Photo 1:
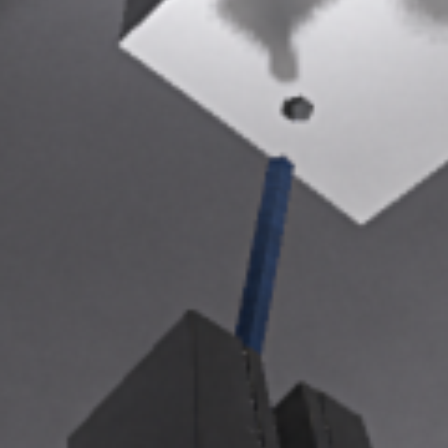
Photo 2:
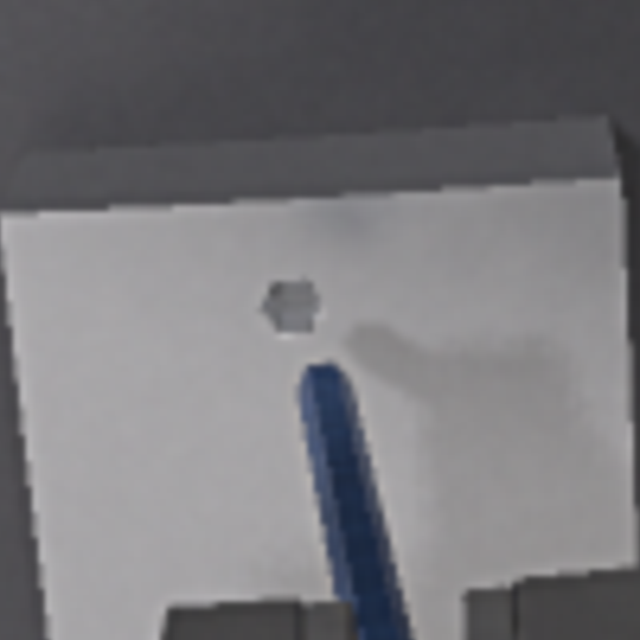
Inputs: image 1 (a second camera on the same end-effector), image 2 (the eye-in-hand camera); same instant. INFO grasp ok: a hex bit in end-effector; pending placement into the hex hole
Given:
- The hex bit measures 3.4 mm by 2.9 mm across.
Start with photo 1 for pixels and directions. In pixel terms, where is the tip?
[280, 165]
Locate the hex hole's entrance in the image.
[297, 109]
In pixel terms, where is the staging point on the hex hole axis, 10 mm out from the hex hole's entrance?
[296, 162]
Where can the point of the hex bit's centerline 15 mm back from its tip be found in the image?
[265, 247]
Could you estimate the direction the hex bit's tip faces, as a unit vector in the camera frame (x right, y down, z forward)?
[0.23, -0.69, 0.68]
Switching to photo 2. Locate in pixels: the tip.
[323, 384]
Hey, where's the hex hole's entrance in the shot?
[293, 307]
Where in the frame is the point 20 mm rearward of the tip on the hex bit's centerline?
[355, 533]
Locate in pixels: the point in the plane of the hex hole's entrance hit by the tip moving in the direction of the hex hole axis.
[330, 304]
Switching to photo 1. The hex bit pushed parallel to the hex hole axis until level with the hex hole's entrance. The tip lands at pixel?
[282, 98]
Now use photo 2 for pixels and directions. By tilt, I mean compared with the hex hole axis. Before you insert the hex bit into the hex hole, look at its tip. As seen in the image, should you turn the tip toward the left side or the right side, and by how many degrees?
The right side, 7 degrees
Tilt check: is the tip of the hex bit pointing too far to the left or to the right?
left
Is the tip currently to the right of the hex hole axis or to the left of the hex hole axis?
right
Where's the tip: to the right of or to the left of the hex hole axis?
right
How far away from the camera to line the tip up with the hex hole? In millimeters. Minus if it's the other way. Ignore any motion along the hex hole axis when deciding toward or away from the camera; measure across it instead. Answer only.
+0.5
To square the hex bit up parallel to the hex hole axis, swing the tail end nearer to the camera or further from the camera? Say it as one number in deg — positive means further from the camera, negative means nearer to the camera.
+1
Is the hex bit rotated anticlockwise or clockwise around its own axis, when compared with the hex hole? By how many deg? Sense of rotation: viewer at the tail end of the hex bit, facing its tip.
Can't tell exactly from this view: probably between 13° clockwise and 19° anticlockwise. A closer look or another angle would help.
